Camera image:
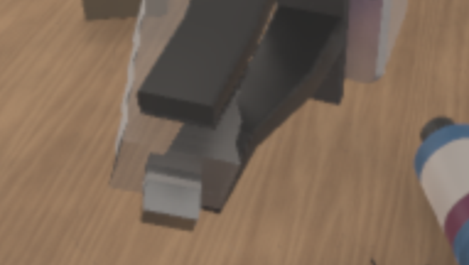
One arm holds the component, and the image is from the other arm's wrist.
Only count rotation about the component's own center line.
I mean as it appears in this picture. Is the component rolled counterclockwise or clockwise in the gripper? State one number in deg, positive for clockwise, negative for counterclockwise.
18
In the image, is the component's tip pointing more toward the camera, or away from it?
Toward
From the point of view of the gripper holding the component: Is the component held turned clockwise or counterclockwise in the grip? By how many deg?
Counterclockwise, 18°
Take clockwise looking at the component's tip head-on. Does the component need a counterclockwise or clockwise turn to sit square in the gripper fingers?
Counterclockwise
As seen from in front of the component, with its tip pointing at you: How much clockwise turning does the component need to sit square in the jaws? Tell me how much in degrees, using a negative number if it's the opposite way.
-18
